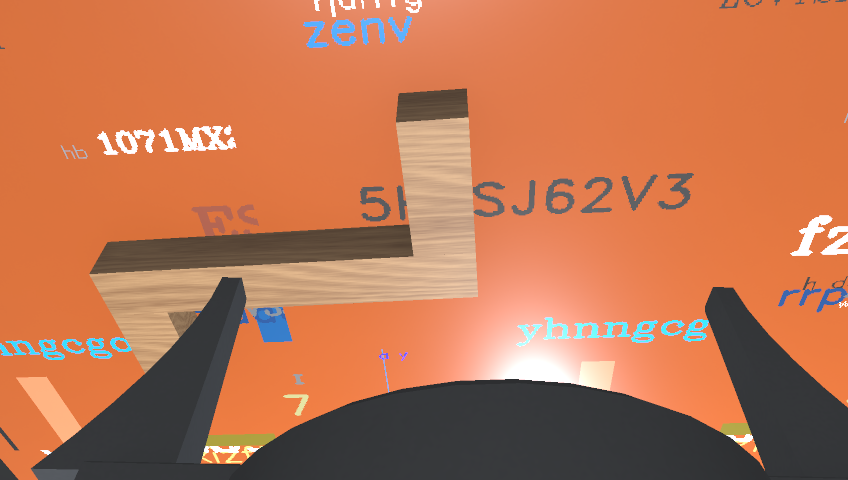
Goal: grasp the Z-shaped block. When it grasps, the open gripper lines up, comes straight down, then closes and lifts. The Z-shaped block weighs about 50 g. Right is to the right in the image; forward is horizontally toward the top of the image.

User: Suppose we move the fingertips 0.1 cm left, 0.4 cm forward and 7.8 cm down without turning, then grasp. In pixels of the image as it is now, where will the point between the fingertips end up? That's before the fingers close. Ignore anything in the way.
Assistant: [462, 89]

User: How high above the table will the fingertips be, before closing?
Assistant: 0.8 cm

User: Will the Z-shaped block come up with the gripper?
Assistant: No

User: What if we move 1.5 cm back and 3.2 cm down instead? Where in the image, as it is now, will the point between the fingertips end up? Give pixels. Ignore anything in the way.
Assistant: [467, 245]

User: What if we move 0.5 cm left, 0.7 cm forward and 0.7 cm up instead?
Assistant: [452, 294]

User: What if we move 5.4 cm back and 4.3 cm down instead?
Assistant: [461, 317]

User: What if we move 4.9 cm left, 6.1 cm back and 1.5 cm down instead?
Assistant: [288, 403]

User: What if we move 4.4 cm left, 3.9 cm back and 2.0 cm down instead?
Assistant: [300, 341]

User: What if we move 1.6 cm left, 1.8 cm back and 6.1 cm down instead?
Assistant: [408, 185]

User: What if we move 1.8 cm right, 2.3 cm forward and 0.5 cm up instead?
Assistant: [583, 220]
